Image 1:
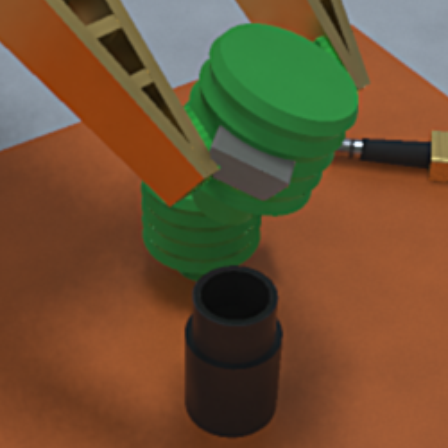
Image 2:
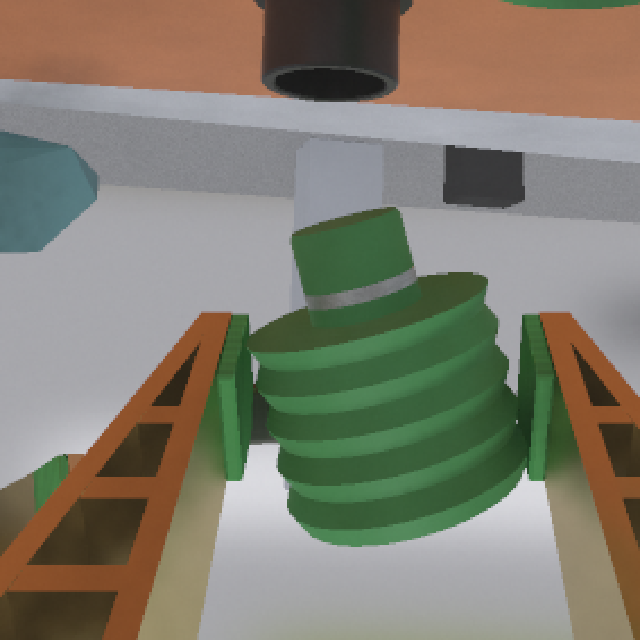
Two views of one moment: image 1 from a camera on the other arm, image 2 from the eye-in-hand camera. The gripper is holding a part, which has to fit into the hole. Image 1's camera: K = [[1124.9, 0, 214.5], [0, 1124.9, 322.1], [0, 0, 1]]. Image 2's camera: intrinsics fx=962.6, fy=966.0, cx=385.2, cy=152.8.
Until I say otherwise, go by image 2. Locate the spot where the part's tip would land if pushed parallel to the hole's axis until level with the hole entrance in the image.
[348, 68]
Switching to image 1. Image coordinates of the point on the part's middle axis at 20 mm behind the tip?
[254, 139]
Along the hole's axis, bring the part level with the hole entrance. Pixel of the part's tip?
[219, 269]
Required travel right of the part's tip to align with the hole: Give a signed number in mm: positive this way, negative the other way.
4
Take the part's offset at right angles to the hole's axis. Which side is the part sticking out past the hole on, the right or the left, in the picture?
left
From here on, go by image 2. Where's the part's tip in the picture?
[344, 220]
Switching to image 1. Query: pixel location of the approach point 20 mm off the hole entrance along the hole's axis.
[237, 234]
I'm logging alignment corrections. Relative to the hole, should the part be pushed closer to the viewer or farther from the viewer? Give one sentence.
It should be pushed closer to the viewer.
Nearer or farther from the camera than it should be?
farther
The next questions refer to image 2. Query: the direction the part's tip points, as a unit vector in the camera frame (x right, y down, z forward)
[-0.25, -0.97, -0.04]
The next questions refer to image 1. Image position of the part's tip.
[221, 202]
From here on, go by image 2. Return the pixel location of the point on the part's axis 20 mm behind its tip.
[378, 356]
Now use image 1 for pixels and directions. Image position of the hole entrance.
[235, 294]
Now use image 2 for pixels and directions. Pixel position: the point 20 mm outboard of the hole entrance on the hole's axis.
[325, 212]
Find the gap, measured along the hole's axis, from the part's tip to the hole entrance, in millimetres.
22
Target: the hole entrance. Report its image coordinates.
[330, 85]
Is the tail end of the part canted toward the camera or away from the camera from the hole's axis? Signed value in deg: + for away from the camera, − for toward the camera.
13
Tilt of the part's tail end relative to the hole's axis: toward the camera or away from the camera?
away
